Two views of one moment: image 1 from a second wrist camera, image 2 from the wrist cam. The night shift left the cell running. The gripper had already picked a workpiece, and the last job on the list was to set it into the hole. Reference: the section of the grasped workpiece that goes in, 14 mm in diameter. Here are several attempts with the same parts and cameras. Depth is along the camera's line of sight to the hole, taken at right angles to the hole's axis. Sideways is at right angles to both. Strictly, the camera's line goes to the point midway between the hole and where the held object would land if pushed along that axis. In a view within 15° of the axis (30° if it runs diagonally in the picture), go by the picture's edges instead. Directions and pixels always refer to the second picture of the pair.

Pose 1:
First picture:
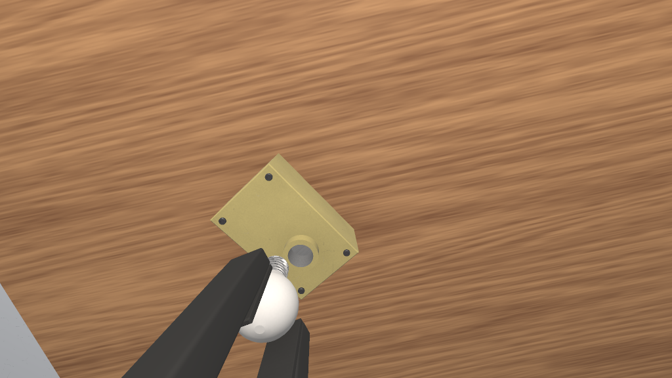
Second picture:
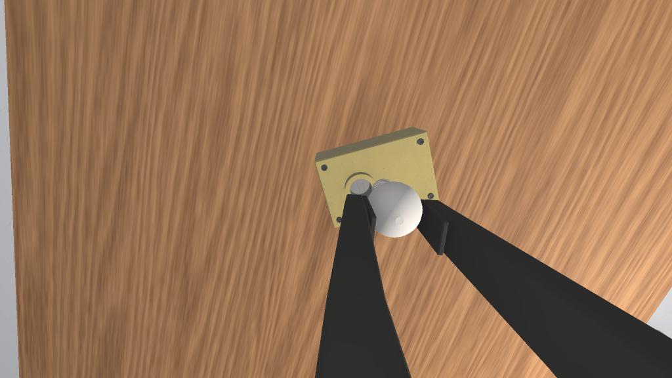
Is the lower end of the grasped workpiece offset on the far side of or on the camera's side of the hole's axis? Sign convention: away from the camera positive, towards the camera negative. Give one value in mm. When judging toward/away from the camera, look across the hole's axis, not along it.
-1.4
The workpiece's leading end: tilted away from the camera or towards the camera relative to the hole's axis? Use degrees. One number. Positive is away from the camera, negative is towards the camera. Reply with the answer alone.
-2
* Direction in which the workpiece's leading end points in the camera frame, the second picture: [-0.02, -0.32, 0.95]

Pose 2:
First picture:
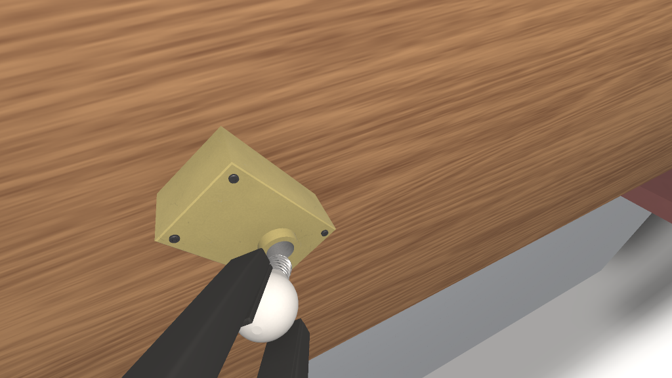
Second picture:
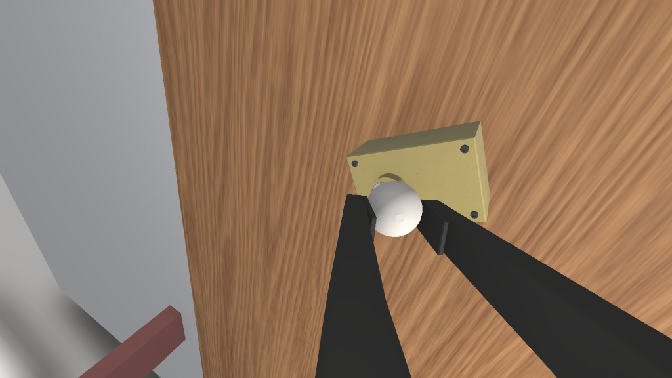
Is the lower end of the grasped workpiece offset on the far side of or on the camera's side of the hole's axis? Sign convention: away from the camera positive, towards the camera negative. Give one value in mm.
-2.6
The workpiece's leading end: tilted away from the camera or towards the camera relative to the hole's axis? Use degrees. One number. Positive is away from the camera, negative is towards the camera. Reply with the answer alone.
27
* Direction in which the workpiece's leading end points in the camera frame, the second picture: [-0.02, -0.25, 0.97]
